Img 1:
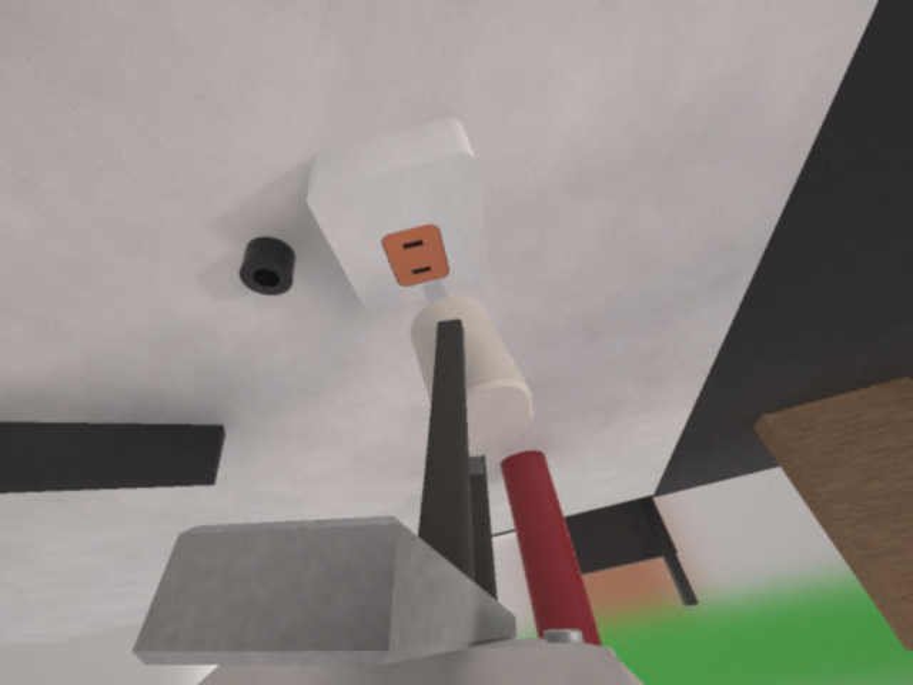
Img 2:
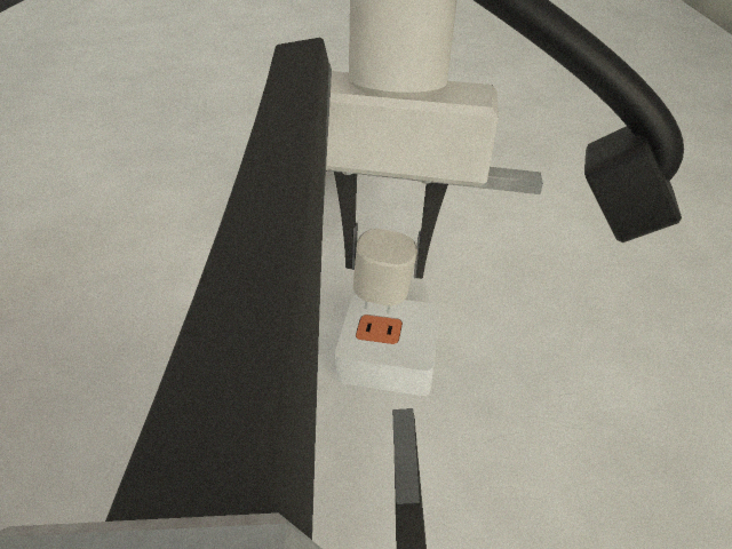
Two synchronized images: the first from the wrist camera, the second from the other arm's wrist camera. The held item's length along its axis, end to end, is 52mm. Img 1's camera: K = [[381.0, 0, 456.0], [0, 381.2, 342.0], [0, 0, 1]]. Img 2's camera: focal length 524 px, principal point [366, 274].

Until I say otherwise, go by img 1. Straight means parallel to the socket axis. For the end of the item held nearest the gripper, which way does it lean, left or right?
right
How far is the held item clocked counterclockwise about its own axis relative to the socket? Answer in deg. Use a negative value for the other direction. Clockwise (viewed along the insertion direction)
0.0
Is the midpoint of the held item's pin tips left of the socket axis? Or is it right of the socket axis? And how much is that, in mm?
Right, 4 mm
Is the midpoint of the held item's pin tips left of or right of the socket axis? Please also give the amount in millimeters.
Right, 4 mm
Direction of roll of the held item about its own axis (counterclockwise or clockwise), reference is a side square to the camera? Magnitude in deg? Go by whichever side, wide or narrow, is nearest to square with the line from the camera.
Clockwise, 4.5°
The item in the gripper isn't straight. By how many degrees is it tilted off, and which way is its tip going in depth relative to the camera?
8.2°, tip away from the camera
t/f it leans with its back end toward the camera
true
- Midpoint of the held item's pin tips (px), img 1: [436, 298]
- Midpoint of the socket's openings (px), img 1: [417, 257]
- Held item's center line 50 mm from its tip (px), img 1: [486, 417]
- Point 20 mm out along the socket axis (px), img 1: [423, 296]
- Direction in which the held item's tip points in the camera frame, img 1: [-0.28, -0.66, 0.69]
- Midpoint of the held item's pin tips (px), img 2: [377, 307]
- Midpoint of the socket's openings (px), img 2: [379, 328]
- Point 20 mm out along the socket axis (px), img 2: [379, 305]
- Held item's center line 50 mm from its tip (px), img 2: [386, 248]
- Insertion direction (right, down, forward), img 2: [0.02, 0.75, 0.66]
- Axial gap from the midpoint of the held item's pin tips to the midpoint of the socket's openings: 22 mm
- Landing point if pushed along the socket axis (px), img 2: [377, 333]
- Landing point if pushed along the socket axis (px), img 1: [428, 255]
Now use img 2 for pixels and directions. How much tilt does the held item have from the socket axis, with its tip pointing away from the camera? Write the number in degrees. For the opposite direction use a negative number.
9.7
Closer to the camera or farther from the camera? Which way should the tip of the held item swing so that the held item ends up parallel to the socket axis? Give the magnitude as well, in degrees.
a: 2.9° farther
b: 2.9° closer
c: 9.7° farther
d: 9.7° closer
d
